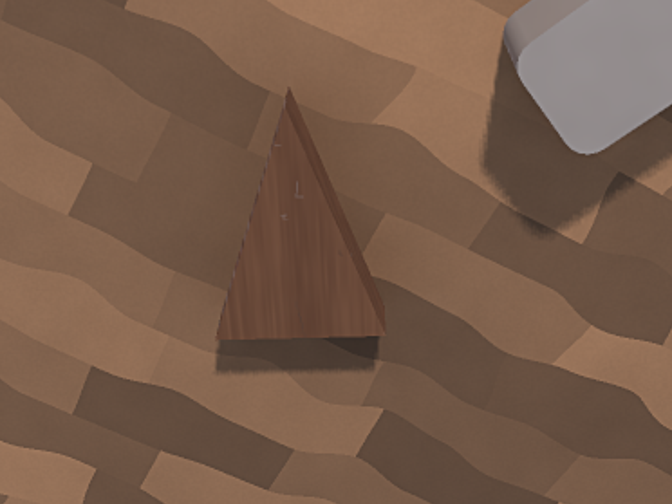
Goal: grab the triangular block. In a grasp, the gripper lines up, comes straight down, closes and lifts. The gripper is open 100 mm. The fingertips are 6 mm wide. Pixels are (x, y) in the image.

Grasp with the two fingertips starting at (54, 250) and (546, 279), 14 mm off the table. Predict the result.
A finger catches its edge, and pushes it aside.
